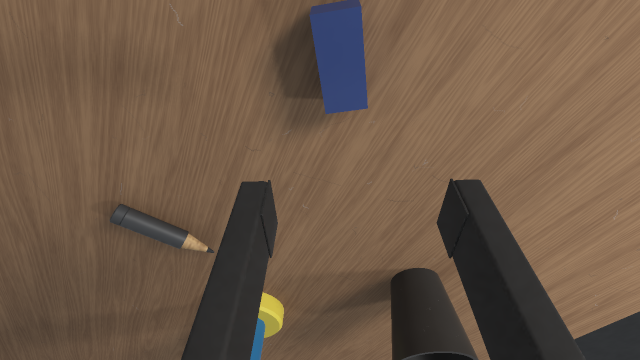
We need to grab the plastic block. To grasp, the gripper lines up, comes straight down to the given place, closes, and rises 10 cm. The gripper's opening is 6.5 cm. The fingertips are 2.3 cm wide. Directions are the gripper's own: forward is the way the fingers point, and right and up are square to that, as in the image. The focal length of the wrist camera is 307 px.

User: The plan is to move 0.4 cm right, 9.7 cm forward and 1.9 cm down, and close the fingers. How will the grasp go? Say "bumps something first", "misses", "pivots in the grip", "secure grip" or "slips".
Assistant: misses

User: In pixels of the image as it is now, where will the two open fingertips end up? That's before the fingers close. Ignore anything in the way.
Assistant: [303, 122] and [400, 121]
